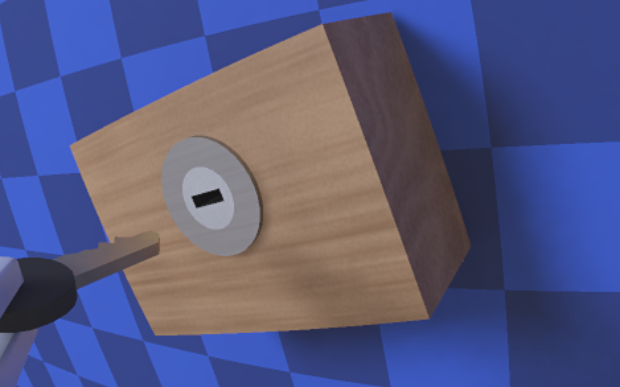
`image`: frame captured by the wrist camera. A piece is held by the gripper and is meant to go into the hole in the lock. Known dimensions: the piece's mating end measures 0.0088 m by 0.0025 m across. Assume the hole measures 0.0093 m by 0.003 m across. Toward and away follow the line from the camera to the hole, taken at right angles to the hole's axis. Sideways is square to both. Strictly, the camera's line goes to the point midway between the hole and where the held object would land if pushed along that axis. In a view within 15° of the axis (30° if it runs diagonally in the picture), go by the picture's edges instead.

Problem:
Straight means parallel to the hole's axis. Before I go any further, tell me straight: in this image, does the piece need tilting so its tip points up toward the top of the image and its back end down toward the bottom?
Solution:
Yes
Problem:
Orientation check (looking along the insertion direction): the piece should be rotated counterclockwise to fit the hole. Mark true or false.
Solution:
True
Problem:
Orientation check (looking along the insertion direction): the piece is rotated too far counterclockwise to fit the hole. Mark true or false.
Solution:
False
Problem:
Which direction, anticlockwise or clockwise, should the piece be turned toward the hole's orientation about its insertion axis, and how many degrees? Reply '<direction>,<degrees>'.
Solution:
anticlockwise,23
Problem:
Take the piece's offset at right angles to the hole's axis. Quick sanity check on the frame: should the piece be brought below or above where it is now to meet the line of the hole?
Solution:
Above
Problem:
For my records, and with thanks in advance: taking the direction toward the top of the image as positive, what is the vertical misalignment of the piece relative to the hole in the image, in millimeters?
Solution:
-1 mm
